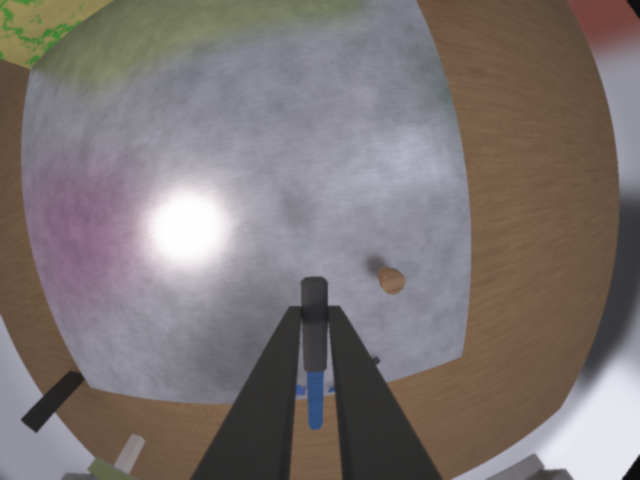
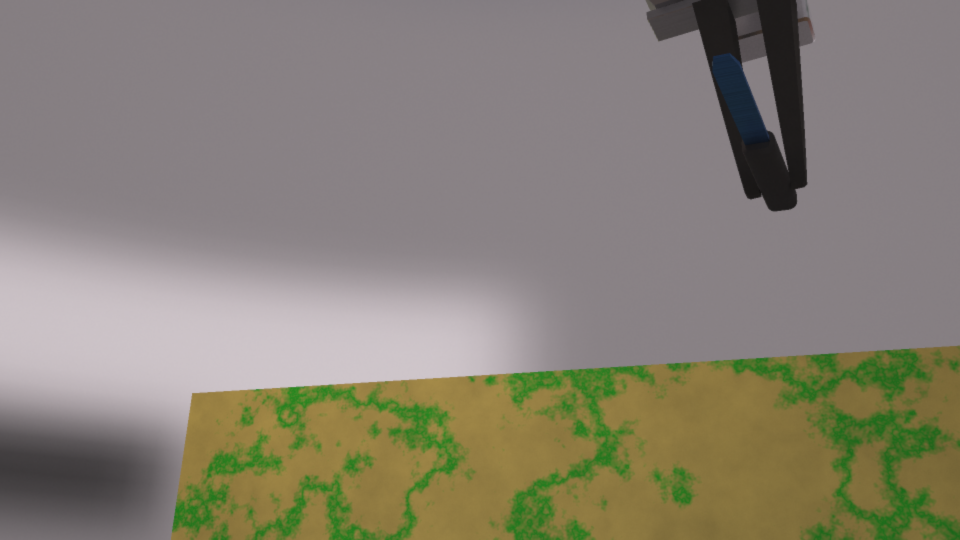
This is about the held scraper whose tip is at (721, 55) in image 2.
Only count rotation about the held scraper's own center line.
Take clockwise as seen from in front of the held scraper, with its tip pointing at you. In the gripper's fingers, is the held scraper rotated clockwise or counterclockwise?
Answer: Clockwise
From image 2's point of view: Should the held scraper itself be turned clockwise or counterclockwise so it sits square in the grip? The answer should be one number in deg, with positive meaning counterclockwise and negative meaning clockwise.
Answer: 6
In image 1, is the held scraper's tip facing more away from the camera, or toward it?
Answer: Away
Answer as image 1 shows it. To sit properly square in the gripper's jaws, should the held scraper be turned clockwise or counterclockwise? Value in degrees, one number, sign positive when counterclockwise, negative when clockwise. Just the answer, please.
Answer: -6
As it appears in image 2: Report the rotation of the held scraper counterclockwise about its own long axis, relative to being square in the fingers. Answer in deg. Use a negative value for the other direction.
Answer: -6
